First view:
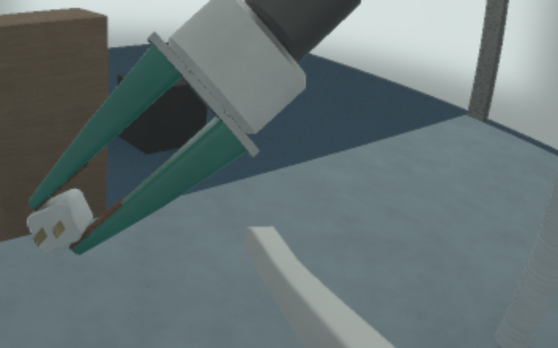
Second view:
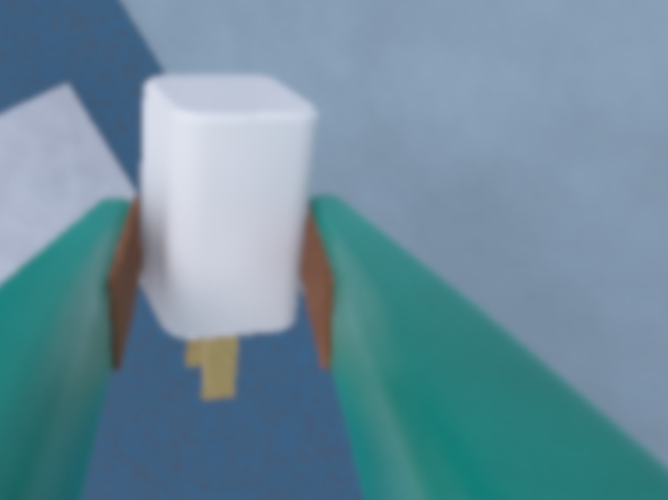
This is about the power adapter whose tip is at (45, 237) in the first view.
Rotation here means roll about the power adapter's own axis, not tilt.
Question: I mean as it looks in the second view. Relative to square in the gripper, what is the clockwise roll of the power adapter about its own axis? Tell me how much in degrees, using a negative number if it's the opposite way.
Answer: -17

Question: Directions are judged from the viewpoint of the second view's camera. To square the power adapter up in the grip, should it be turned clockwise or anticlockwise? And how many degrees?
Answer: clockwise, 17°

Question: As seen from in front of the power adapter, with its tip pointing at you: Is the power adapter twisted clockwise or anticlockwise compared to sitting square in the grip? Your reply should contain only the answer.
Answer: clockwise

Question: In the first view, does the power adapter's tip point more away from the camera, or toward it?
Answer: toward

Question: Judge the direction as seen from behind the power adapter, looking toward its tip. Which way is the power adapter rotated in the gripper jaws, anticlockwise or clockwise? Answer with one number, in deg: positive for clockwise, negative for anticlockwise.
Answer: -17
